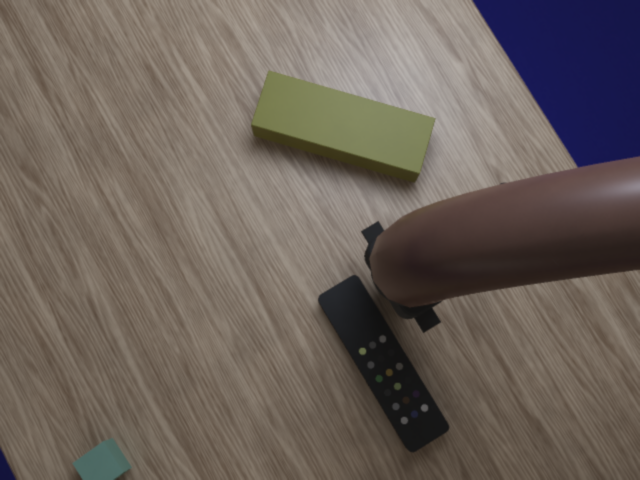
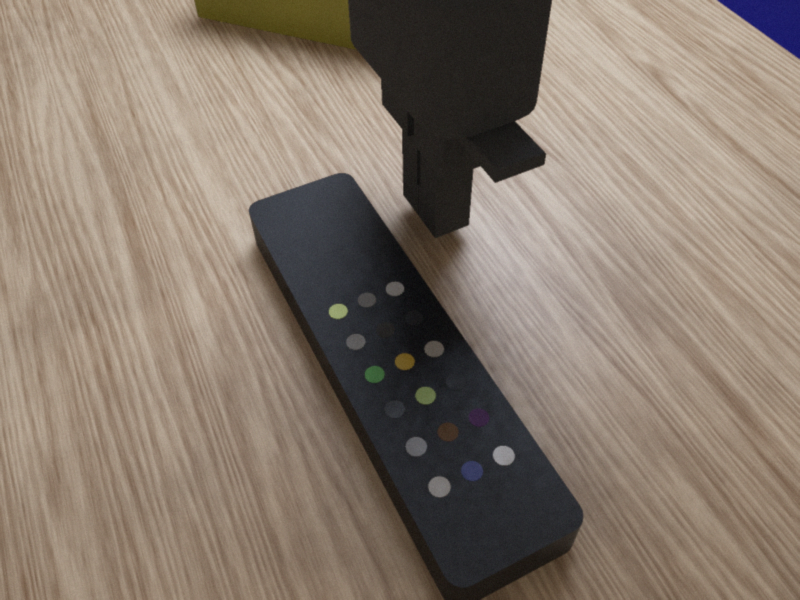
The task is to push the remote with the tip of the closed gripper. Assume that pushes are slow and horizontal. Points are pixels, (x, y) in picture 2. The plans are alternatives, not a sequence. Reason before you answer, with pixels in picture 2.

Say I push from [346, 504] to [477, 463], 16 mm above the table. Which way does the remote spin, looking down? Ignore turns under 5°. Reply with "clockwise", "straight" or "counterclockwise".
Center of mass: [390, 352]
Looking along the push, its line passes 56 mm right of the center of mass.
Pushing on the right turns it counterclockwise.
Answer: counterclockwise

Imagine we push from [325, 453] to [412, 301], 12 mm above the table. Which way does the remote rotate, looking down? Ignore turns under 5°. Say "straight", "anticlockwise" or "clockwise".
Center of mass: [390, 352]
Looking along the push, its line passes 2 mm left of the center of mass.
That leaves almost no lever to turn it.
Answer: straight

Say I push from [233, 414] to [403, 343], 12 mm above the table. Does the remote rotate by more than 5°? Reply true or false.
Center of mass: [390, 352]
The line of the push goes through the center of mass.
That leaves almost no lever to turn it.
Answer: false
